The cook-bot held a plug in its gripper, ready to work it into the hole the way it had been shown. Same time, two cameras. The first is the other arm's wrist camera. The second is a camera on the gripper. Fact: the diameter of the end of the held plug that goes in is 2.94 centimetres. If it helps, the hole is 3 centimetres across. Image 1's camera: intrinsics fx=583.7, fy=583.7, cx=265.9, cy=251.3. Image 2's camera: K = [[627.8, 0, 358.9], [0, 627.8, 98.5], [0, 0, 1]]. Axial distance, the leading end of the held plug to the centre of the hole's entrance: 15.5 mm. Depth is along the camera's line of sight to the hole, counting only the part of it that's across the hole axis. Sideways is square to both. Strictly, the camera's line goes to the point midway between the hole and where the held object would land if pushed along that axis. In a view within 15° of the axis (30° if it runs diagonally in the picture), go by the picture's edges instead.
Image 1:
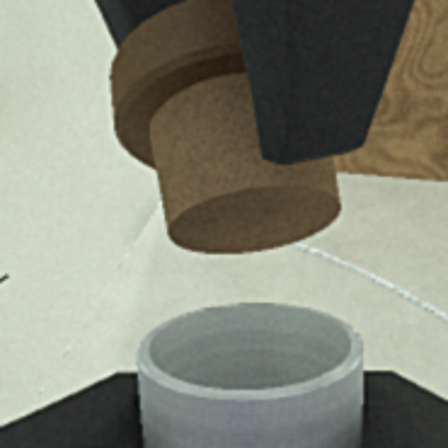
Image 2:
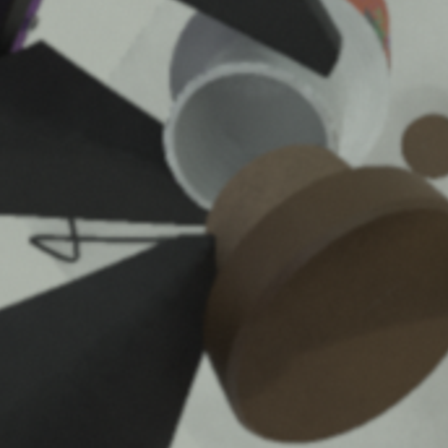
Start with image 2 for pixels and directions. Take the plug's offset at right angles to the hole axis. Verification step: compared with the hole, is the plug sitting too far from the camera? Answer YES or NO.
YES

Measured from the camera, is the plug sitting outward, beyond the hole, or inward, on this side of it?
Outward

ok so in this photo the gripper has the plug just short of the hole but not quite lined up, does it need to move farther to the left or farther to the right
farther to the left

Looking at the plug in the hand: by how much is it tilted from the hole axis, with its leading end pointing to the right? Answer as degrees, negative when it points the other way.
-34

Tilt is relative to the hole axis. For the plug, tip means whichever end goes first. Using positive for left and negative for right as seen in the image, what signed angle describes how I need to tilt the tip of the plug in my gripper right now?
-34°
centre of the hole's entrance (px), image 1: (250, 340)
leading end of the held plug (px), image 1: (255, 224)
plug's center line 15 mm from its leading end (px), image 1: (241, 142)
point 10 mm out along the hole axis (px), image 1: (248, 277)
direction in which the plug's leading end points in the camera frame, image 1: [0.16, 0.94, -0.31]
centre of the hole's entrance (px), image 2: (250, 147)
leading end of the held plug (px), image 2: (284, 216)
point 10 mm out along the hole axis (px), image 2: (239, 170)
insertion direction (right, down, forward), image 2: [0.04, -0.33, 0.94]
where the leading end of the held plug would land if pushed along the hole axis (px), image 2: (296, 175)
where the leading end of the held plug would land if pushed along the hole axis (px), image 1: (257, 315)

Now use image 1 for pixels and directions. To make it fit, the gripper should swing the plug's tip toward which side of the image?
Left
